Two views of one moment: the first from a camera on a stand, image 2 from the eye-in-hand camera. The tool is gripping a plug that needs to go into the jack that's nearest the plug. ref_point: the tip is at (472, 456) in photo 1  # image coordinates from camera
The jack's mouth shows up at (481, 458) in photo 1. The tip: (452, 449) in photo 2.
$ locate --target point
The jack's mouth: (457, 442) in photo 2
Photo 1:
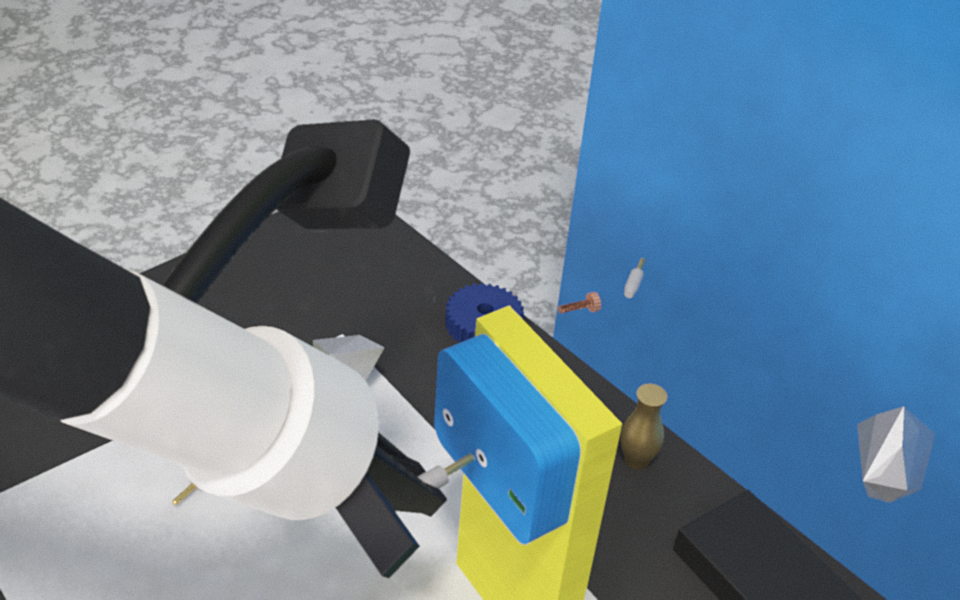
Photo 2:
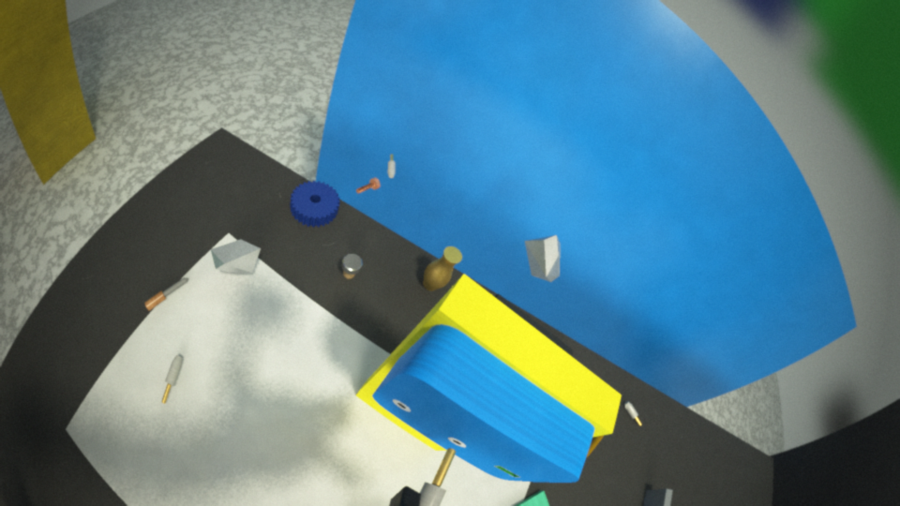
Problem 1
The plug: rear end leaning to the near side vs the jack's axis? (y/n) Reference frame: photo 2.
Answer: No
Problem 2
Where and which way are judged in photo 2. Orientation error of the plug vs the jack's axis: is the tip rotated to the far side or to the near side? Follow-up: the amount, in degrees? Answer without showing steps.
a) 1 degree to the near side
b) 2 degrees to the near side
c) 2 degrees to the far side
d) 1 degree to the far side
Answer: b
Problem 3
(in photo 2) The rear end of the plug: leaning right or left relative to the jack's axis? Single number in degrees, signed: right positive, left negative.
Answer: 6
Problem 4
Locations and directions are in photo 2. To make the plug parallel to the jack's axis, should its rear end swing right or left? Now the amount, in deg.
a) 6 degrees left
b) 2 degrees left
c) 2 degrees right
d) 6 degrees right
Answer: a
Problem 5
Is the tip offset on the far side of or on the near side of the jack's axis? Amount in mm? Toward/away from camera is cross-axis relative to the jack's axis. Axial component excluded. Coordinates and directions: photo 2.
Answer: 2.7 mm to the near side
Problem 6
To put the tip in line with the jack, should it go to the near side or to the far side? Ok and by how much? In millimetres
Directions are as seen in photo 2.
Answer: 2.7 mm to the far side
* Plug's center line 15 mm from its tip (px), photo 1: (447, 471)
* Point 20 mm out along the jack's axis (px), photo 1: (445, 474)
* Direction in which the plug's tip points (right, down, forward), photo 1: [0.77, -0.39, 0.51]
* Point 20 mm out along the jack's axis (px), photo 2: (434, 480)
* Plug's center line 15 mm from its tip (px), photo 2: (438, 480)
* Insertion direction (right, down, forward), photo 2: [0.47, -0.60, 0.64]
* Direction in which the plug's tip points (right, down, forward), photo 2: [0.38, -0.67, 0.64]
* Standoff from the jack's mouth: 4.4 mm
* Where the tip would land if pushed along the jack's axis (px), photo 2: (457, 440)
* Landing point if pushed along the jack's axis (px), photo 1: (480, 453)
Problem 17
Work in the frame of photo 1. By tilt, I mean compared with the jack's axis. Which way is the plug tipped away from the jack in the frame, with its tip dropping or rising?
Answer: rising
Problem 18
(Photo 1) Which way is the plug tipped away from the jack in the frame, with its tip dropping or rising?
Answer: rising
